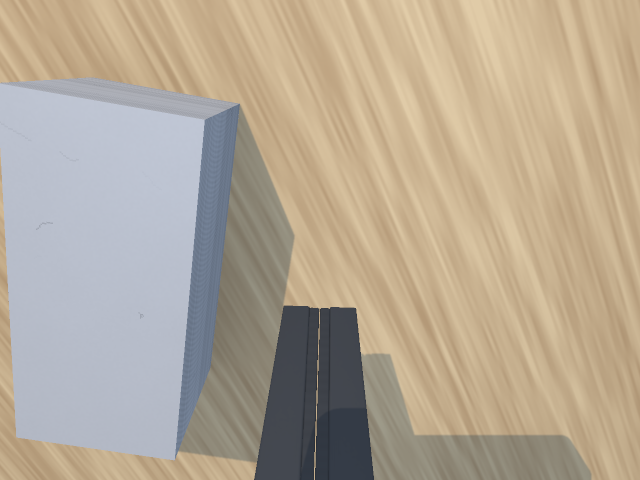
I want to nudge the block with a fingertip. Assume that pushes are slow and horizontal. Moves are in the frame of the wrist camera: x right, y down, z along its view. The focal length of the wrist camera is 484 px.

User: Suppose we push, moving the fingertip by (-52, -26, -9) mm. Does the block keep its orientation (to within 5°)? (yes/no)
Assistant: no

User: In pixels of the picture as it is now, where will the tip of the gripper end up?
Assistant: (77, 212)

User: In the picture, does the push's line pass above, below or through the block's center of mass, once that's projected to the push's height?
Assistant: Above it
